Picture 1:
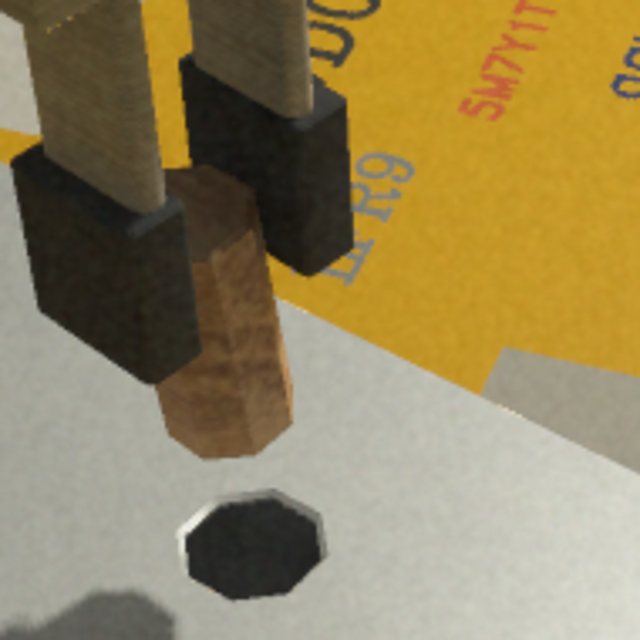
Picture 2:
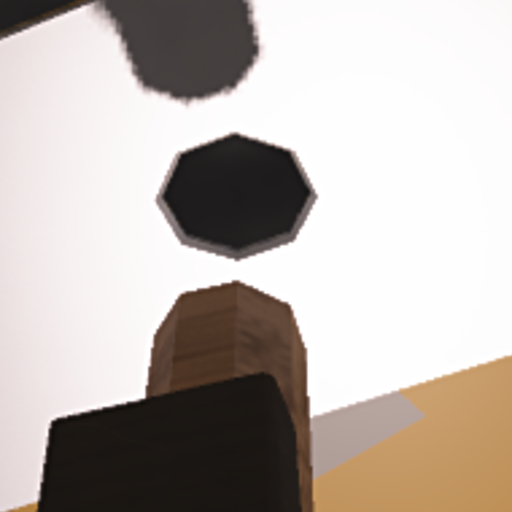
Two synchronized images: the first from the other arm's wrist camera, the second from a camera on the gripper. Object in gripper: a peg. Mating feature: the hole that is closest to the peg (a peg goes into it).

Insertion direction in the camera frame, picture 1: [0.00, 0.70, 0.72]
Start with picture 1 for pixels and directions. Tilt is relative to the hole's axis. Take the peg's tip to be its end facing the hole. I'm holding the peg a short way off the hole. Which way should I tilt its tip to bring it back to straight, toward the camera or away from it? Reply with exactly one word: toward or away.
toward
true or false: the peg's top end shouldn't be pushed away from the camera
false
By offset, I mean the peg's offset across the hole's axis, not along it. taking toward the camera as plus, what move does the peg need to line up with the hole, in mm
-1.6 mm
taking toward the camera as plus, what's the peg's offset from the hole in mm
+1.6 mm
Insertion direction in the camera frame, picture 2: [0.00, -0.50, 0.86]
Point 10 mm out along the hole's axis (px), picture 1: (247, 498)
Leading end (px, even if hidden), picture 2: (230, 339)
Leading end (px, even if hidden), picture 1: (231, 413)
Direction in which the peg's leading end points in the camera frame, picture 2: [0.04, -0.41, 0.91]
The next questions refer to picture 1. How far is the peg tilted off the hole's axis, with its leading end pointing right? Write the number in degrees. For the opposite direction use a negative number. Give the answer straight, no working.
4.5
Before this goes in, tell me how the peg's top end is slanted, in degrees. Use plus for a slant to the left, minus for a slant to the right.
+4.5°
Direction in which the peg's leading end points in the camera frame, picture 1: [0.07, 0.63, 0.78]
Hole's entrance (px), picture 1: (252, 544)
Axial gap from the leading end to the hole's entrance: 28.9 mm
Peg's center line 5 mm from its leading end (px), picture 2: (229, 366)
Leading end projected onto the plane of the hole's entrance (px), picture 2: (228, 190)
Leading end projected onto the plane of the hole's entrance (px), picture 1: (247, 552)
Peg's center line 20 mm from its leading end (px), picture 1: (208, 315)
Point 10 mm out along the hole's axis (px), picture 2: (237, 244)
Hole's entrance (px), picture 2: (236, 198)
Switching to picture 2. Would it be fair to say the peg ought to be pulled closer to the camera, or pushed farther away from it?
pushed
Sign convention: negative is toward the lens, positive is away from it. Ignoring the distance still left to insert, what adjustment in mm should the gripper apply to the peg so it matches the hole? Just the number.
1.4
